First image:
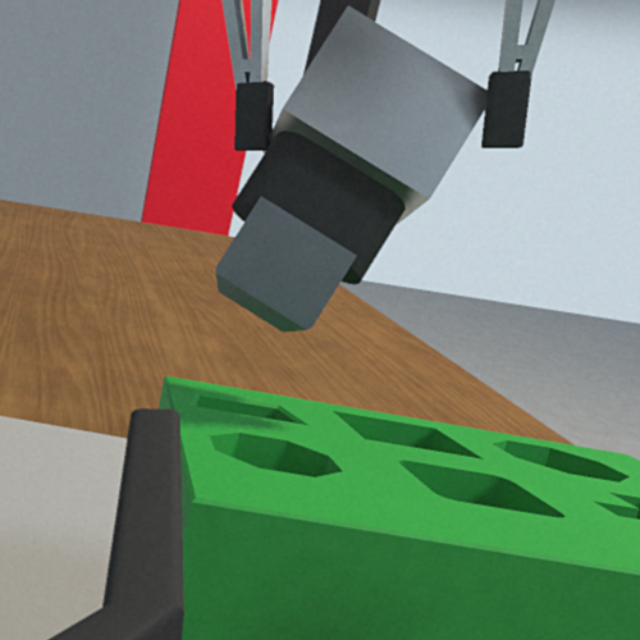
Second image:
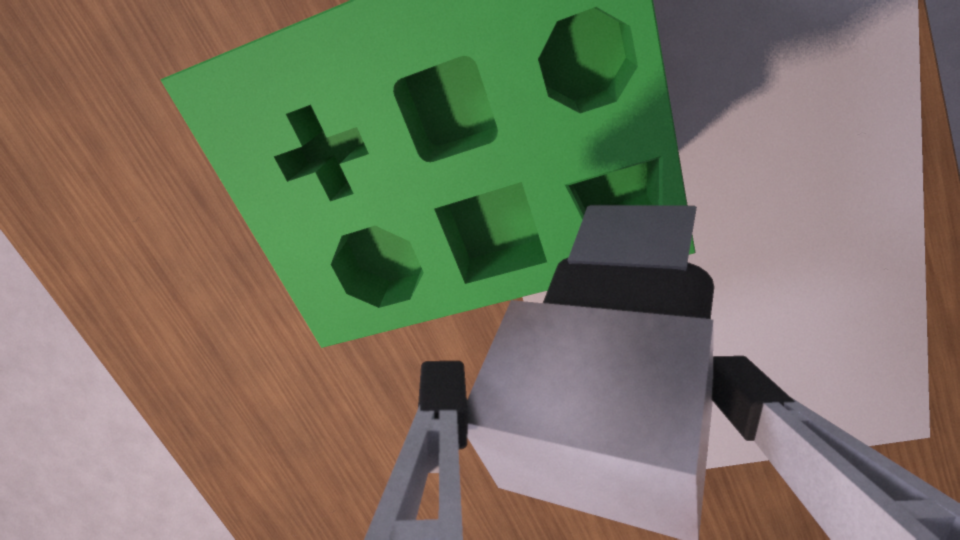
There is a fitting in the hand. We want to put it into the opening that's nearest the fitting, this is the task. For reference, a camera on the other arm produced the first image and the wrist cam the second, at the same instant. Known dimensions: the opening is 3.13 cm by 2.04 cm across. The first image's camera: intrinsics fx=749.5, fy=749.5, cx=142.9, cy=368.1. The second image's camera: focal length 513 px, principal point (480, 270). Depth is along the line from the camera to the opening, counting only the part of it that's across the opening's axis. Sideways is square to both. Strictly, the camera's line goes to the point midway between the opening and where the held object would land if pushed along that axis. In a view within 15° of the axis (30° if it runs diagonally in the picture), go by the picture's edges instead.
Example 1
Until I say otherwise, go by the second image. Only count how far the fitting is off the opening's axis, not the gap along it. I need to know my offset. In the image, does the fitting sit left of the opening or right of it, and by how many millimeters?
Right of it, 2.6 mm
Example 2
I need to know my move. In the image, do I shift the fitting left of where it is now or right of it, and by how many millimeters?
Left of it, 2.6 mm
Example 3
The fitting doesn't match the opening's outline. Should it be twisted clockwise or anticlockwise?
anticlockwise
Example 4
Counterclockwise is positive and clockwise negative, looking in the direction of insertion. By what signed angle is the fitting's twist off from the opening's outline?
-6°
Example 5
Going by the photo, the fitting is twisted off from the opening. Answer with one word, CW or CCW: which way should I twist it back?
CCW
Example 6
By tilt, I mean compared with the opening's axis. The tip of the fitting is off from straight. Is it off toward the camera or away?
toward
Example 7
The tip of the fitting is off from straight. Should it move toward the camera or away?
away
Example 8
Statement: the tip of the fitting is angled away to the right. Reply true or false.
true
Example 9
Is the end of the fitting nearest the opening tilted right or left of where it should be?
right
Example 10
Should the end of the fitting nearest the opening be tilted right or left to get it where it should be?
left
